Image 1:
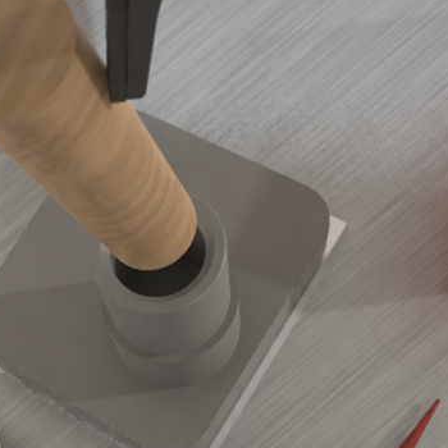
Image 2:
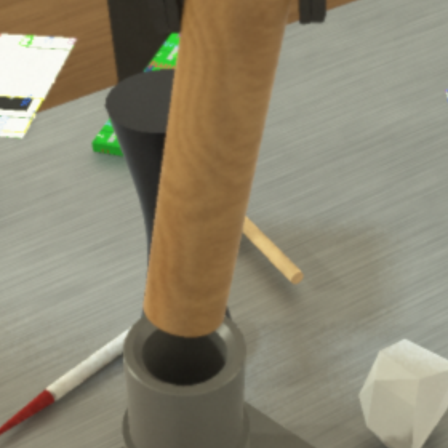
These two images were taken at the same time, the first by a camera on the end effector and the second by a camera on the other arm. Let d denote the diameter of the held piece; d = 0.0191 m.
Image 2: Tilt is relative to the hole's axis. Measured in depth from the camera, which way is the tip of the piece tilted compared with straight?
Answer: Toward the camera
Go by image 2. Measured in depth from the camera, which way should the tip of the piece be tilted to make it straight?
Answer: Away from the camera
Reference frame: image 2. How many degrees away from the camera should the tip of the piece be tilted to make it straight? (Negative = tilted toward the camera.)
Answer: 6°
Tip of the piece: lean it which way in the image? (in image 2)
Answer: Right
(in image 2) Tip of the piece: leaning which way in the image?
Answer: Left
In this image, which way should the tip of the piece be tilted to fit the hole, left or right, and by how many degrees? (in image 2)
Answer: Right, 8 degrees
